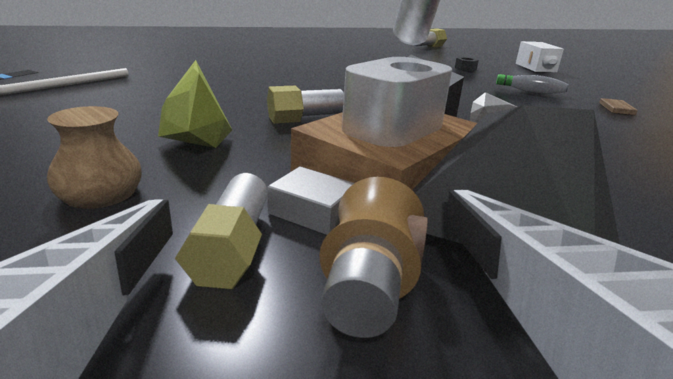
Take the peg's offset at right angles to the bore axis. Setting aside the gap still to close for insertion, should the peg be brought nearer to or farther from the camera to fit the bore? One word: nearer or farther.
nearer
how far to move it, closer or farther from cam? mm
closer, 3.9 mm
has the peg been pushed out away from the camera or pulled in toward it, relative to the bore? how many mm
pushed out away from the camera, 3.9 mm
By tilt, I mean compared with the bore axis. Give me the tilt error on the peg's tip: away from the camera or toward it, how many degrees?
Away from the camera, 19°
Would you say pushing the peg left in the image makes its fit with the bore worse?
Yes
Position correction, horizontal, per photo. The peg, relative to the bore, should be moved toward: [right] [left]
Right
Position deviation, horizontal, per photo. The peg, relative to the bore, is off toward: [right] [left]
Left
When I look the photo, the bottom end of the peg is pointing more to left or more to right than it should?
left
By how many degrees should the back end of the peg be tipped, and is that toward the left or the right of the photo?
9°, toward the left.
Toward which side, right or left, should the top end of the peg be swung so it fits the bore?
left
